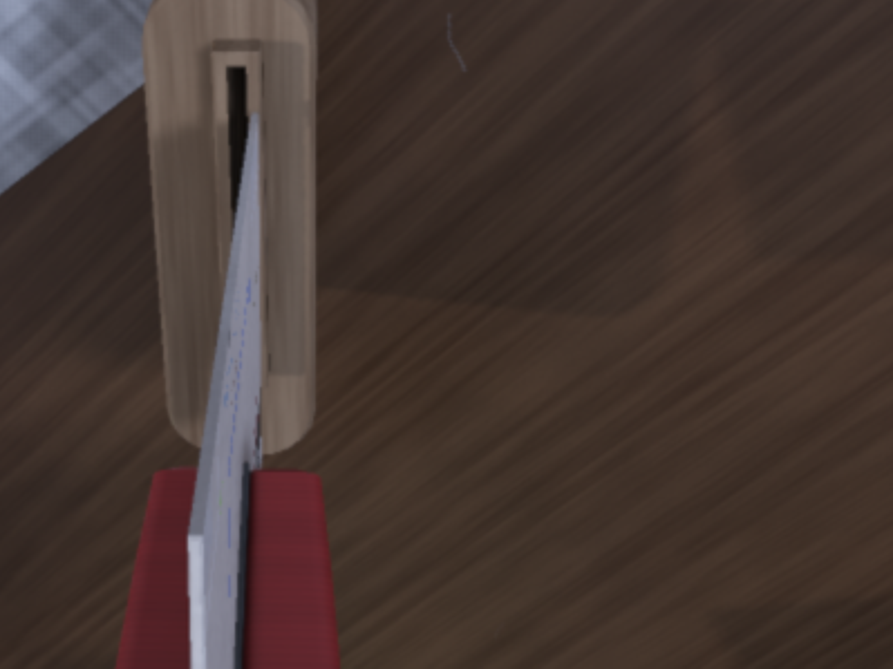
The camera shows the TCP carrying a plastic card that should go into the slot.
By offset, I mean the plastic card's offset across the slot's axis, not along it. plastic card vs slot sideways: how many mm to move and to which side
3 mm, left

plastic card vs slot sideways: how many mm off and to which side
3 mm, right

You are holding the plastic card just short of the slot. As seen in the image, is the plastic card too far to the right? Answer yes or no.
Yes

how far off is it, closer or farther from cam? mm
farther, 5 mm

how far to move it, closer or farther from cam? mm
closer, 5 mm

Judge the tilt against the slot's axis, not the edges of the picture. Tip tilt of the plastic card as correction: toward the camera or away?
As correction, the tip should be tilted 13° toward the camera.

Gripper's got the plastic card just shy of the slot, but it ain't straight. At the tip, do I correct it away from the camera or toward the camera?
Toward
